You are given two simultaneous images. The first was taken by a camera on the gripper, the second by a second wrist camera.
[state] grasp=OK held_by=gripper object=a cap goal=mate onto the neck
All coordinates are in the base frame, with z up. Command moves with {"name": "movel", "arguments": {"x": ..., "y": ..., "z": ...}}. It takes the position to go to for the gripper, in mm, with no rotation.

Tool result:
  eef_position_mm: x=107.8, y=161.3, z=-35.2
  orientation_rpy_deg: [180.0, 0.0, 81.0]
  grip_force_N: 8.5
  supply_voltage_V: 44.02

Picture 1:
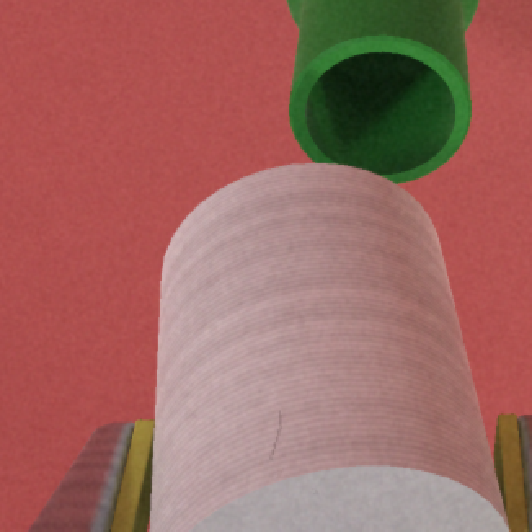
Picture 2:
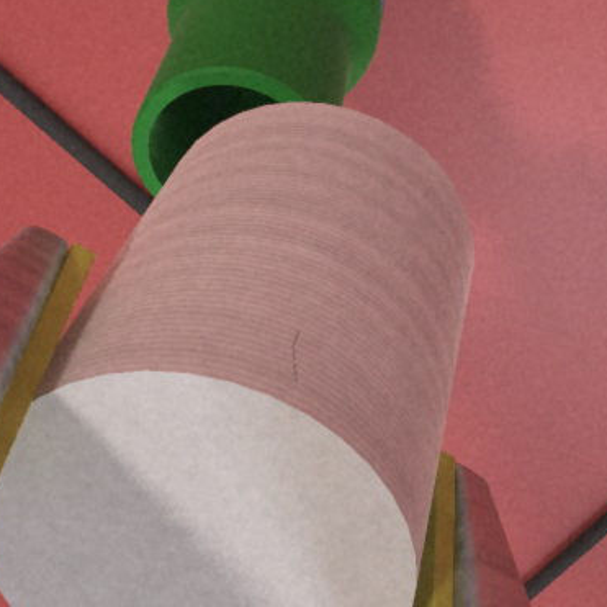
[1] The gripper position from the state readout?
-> x=107.8, y=161.3, z=-35.2
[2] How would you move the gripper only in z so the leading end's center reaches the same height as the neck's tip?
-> {"name": "movel", "arguments": {"x": 107.8, "y": 161.3, "z": -48.8}}
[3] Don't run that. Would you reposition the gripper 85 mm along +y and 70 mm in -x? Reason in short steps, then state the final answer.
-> Now at x=107.8, y=161.3, z=-35.2
Move by x=-70.0, y=85.0, z=0.0
x: 107.8 - 70.0 = 37.8
y: 161.3 + 85.0 = 246.3
z: -35.2 + 0.0 = -35.2
Final answer: {"name": "movel", "arguments": {"x": 37.8, "y": 246.3, "z": -35.2}}
